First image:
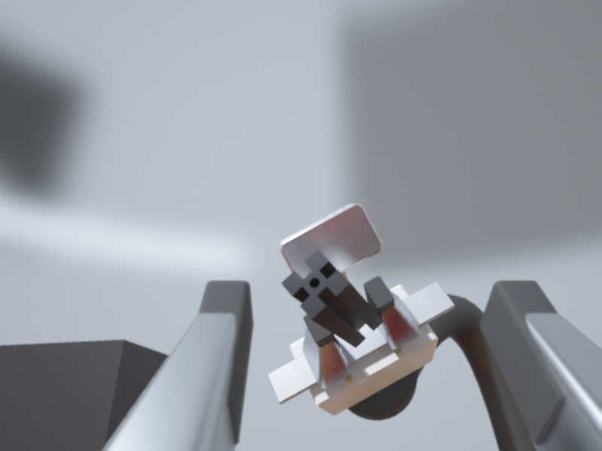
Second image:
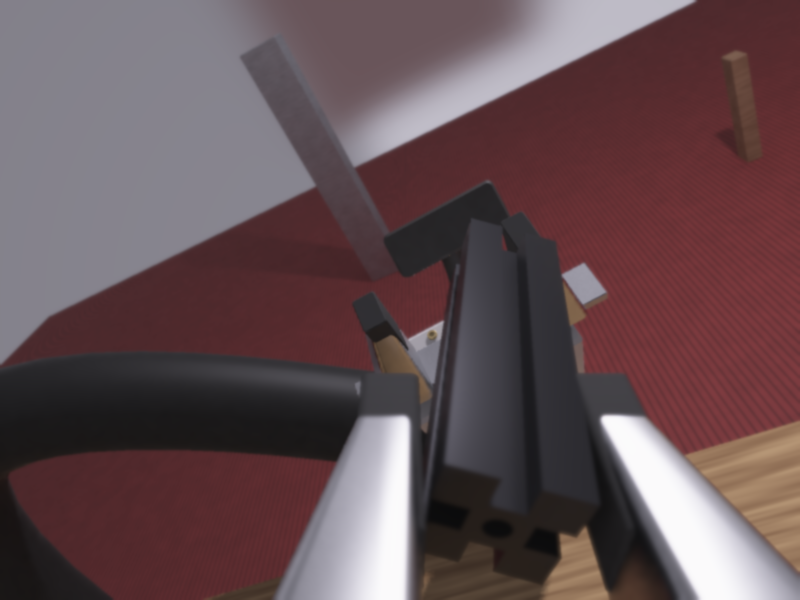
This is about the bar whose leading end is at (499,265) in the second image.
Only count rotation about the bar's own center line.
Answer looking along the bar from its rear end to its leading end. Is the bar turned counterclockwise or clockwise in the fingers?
clockwise
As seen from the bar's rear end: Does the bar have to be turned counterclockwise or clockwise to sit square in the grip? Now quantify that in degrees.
counterclockwise, 12 deg
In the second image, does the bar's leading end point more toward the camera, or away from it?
away
